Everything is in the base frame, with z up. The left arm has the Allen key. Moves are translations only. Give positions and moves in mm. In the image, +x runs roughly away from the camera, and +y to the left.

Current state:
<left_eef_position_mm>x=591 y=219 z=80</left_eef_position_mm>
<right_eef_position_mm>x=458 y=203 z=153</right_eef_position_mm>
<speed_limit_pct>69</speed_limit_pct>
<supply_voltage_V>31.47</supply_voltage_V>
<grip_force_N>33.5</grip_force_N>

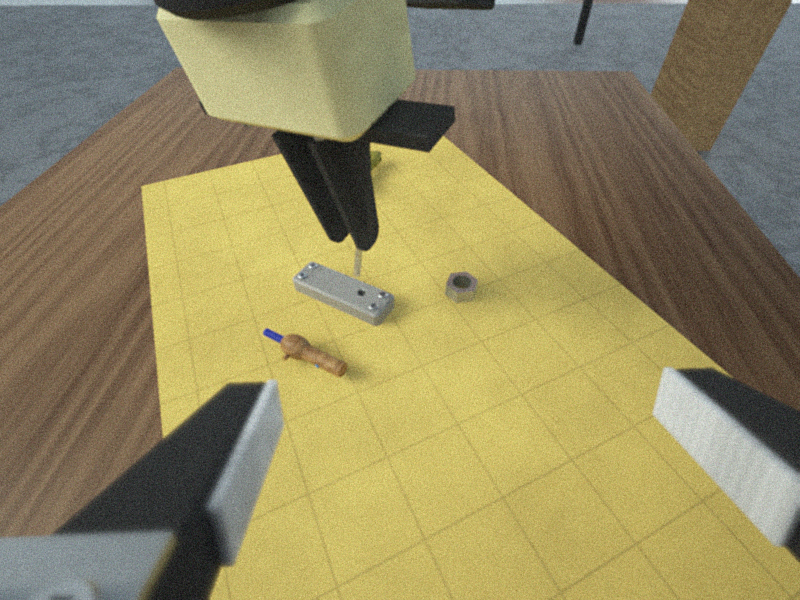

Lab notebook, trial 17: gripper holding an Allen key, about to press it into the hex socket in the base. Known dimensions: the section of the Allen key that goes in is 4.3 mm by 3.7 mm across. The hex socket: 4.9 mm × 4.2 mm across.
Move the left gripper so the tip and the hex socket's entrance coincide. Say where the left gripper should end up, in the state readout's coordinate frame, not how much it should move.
x=590 y=218 z=68
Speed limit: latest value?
69%
